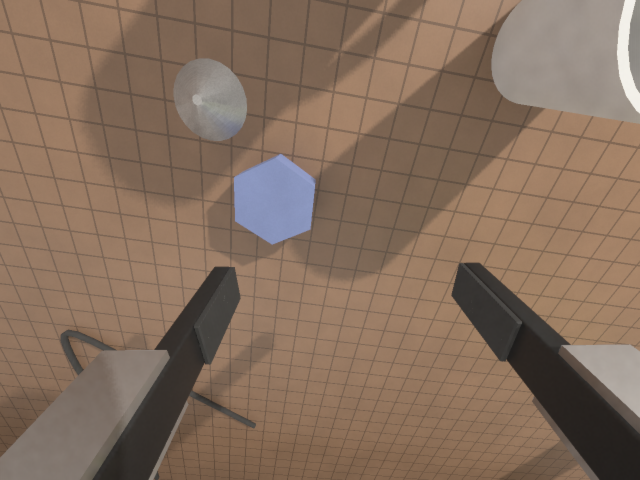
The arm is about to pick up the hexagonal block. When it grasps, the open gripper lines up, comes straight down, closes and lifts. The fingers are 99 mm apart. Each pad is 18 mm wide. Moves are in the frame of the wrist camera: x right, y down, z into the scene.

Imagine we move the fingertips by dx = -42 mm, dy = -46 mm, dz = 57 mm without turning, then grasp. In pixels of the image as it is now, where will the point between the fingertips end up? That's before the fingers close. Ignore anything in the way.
(275, 200)

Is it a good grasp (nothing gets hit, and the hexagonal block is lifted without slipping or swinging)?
Yes.

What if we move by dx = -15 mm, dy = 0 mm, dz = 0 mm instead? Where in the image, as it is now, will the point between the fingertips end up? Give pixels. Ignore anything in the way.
(312, 280)

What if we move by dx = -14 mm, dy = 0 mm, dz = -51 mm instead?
(311, 313)
